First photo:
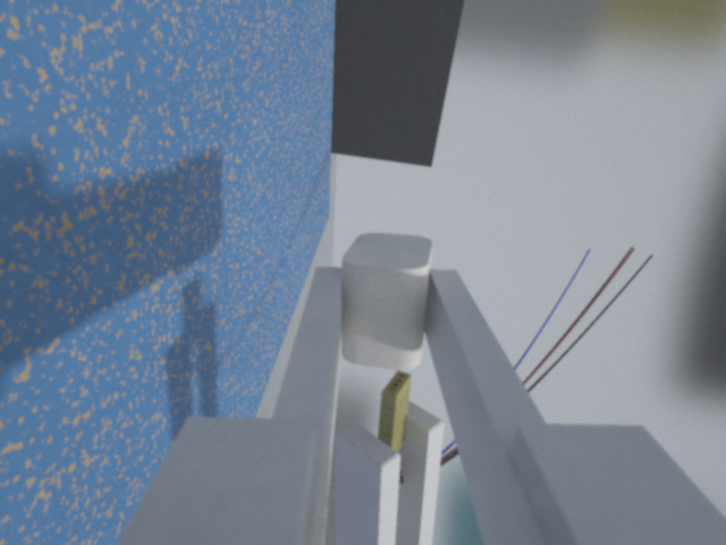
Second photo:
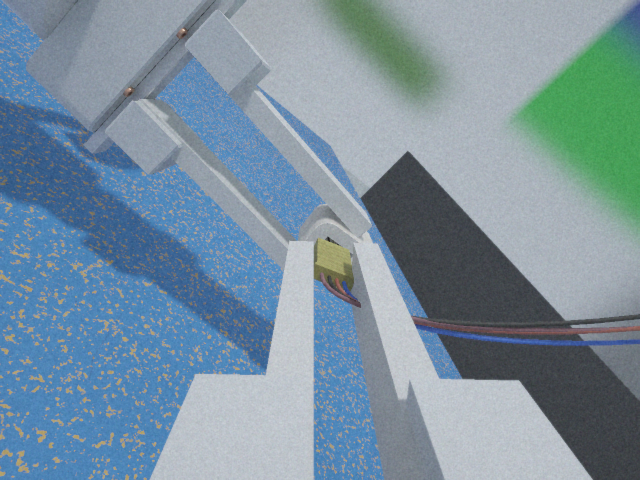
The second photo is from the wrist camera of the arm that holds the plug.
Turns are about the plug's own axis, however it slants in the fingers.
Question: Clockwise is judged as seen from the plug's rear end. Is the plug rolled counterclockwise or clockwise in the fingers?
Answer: Clockwise
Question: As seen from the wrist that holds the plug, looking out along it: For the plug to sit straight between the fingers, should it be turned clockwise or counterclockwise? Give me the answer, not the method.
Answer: Counterclockwise
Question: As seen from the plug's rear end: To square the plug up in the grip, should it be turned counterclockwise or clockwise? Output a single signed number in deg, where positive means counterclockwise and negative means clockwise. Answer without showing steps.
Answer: 21
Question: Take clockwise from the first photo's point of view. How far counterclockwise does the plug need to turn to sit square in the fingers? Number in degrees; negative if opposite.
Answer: -21
